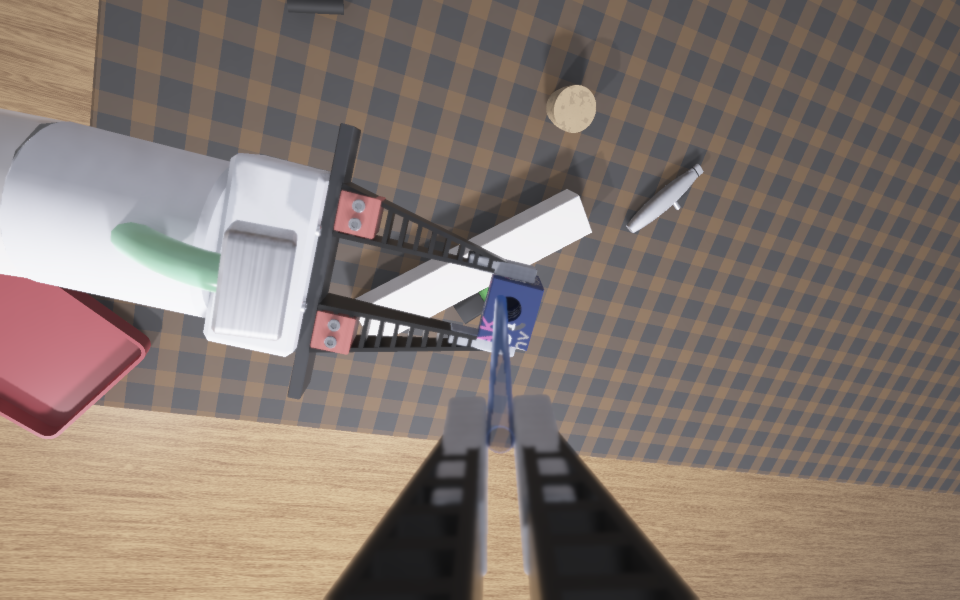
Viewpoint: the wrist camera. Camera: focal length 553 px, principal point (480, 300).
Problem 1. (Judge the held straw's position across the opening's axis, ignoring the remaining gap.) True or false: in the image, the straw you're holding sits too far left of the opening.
True

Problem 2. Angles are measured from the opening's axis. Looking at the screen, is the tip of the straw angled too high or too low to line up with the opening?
Too low

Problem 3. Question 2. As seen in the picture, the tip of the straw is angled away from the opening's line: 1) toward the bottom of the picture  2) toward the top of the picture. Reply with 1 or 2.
1

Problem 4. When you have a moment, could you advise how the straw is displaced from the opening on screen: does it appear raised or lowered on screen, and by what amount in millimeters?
Raised, 6.2 mm
